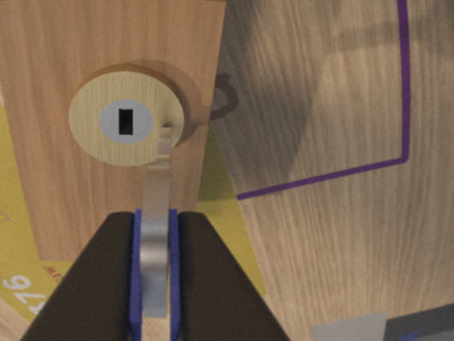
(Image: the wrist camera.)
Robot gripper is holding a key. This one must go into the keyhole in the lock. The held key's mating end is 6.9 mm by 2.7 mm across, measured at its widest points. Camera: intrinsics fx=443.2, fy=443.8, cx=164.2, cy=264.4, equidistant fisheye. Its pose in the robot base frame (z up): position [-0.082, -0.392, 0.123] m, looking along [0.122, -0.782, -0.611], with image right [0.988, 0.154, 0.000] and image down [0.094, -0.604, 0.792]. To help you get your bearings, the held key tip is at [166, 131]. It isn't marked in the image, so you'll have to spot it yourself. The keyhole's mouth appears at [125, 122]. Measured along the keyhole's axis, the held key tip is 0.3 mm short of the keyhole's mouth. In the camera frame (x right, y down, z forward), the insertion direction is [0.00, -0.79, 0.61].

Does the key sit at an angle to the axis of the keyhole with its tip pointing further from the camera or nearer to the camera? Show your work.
Tip at [166, 131]
50 mm back along its center line: [154, 287]
If it were straight, that would be at [166, 311]
The difference has a component of 21.1 px nearer to the camera
At about 3.48 px/mm, that's 21.1 / 3.48 = 6.1 mm
Its tail end leans asin(6.1 / 50) = 7° that way, so its tip points further from the camera
So: further

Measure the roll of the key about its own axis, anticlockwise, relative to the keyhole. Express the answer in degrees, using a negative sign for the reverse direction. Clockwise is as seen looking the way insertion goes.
+3

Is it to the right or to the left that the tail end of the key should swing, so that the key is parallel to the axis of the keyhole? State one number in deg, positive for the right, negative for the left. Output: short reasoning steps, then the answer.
Tip at [166, 131]
50 mm back along its center line: [154, 287]
If it were straight, that would be at [166, 311]
The difference has a component of 15.0 px to the left
At about 6.33 px/mm, that's 15.0 / 6.33 = 2.4 mm
Its tail end leans asin(2.4 / 50) = 3° that way, so its tip points to the right
So: +3

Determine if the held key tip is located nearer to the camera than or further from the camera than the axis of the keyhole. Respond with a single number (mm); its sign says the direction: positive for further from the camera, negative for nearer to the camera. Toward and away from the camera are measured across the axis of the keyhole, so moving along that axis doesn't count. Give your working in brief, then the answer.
Tip at [166, 131], keyhole at [125, 122]
Gap along the axis ≈ 0.3 mm
Pushed straight in, it lands at [166, 130]
Its miss has a component of 6.0 px further from the camera
Scale that way ≈ 3.42 px/mm
Offset = 6.0 / 3.42 = 1.8 mm
So: +1.8

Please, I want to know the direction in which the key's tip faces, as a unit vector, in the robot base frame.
[0.06, -0.12, -0.99]

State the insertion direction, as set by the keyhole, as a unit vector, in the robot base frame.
[0.00, 0.00, -1.00]

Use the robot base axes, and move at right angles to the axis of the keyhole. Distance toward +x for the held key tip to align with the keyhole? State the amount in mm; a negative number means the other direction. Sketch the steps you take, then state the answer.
Move to the right ≈ -9.7 mm, along [1.00, 0.08, 0.00]
Move further from the camera ≈ -1.8 mm, along [0.08, -1.00, 0.00]
x: -9.7 × 1.0 + -1.8 × 0.08 = -9.8 mm
So: -9.8
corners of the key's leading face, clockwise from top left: [160, 127], [171, 127], [171, 134], [160, 134]
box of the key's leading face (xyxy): [160, 127, 171, 134]
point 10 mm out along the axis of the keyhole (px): [122, 147]
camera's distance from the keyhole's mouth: 10.7 cm
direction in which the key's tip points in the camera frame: [0.04, -0.71, 0.70]
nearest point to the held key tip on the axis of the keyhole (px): [125, 122]
